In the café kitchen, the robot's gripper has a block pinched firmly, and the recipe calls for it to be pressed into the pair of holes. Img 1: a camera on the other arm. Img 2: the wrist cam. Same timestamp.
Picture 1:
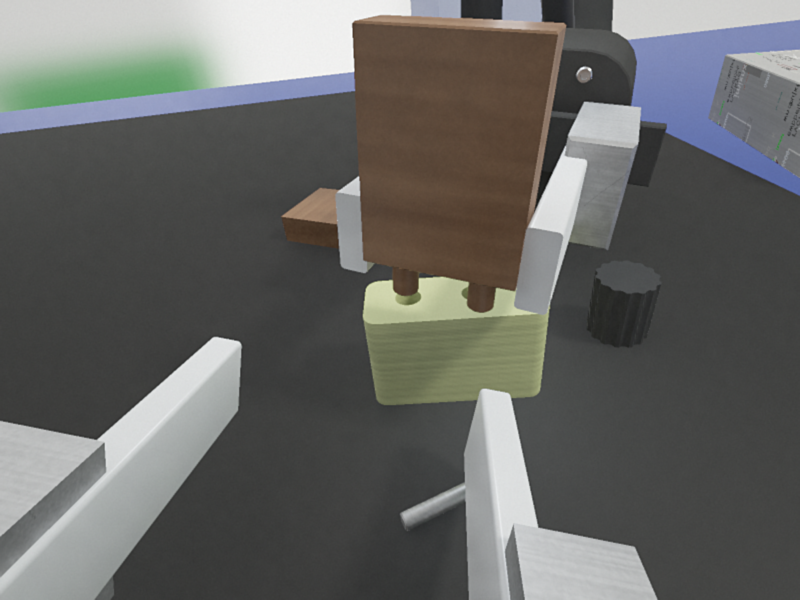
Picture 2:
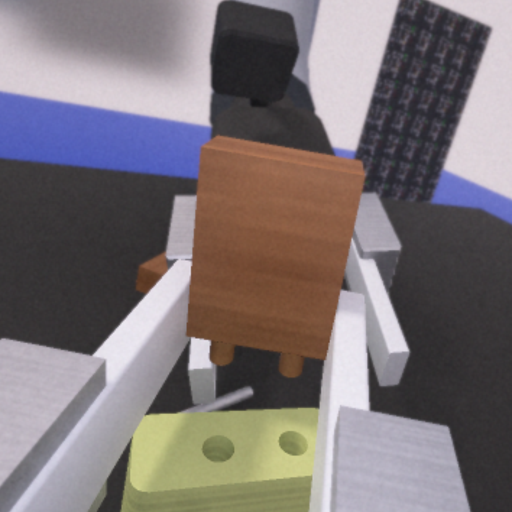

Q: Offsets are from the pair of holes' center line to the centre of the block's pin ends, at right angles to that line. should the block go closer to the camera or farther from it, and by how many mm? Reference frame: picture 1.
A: farther from the camera, 16.8 mm

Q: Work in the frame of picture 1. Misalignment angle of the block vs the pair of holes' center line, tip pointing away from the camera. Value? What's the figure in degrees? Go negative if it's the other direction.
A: 0

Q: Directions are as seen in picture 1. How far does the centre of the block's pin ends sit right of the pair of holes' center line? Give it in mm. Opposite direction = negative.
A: 0.1

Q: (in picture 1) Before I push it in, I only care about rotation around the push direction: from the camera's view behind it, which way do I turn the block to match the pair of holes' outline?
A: Counterclockwise

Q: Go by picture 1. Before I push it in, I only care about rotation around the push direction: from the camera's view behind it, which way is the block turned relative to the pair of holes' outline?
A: Clockwise

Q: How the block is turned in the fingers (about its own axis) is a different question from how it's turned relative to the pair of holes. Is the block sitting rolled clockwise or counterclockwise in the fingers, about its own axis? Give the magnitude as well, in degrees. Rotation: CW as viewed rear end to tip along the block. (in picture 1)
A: 2° counterclockwise

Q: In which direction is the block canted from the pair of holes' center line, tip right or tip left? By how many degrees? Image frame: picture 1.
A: 5° left

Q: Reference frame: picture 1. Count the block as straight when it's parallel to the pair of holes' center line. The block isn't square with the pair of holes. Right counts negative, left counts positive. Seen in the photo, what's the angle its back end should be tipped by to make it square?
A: 5°

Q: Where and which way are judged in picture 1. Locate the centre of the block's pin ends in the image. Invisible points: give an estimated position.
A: (442, 298)

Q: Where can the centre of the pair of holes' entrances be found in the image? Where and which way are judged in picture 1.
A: (441, 295)

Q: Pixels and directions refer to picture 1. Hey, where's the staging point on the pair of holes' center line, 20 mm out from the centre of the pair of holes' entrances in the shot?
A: (438, 233)

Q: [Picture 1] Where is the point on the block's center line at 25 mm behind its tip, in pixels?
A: (447, 204)

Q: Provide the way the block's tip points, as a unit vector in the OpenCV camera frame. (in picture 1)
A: [-0.01, 0.82, 0.58]

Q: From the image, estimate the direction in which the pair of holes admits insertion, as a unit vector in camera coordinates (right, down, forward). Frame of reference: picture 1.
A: [0.08, 0.81, 0.58]

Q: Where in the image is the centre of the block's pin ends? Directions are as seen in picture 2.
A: (255, 364)

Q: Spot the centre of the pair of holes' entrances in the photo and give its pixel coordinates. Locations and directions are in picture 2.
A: (257, 445)

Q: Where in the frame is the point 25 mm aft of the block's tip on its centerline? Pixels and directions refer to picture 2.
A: (267, 285)

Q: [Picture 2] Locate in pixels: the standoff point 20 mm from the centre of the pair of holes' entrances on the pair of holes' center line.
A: (274, 381)

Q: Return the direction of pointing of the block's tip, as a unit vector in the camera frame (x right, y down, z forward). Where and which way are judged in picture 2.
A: [-0.17, 0.92, 0.35]

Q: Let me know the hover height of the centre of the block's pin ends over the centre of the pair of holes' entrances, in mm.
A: 10.9

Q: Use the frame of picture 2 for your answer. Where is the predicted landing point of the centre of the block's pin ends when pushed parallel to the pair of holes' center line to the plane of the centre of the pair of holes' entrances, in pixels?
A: (247, 396)

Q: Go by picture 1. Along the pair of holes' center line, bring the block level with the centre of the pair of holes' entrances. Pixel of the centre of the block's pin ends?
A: (443, 332)

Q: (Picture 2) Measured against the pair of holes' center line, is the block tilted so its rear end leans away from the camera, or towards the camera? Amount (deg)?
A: 2° towards

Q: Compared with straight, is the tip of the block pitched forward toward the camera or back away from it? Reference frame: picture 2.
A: The tip is pitched back away from the camera.
